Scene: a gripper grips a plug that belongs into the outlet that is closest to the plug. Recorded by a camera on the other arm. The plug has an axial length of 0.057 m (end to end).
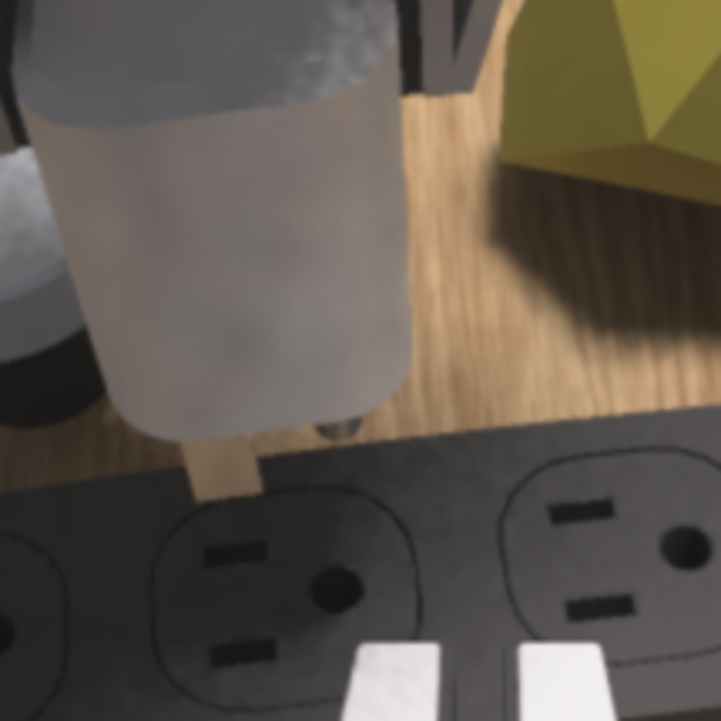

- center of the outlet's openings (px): (283, 594)
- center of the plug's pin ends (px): (278, 431)
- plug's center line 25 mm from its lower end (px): (247, 262)
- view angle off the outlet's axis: 29.9°
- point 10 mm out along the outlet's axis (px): (273, 548)
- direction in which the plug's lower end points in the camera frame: [-0.01, 0.42, 0.91]
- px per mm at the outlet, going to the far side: 7.8
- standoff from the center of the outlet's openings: 27 mm
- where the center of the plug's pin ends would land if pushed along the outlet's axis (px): (305, 571)
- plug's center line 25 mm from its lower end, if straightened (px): (247, 262)
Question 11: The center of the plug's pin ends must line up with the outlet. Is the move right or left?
left
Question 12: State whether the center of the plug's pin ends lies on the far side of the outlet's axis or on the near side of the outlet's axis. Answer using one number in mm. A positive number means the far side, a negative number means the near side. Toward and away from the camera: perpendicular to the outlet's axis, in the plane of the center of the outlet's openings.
2
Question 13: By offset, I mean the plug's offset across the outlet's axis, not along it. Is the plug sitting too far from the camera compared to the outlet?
Yes
